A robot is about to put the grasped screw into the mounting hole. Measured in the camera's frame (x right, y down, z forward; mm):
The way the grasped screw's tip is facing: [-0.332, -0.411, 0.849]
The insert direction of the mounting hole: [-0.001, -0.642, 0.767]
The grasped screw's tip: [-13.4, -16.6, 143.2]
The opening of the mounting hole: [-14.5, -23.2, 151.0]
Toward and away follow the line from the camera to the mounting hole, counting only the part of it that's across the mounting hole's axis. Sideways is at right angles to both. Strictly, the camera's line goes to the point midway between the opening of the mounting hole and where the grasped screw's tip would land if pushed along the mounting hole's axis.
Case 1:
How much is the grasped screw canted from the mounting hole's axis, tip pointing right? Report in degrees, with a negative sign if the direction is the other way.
-17
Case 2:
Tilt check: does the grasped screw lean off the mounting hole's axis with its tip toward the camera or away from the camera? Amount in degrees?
Away, 17 degrees
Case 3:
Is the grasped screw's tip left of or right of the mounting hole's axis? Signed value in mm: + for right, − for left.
1.1
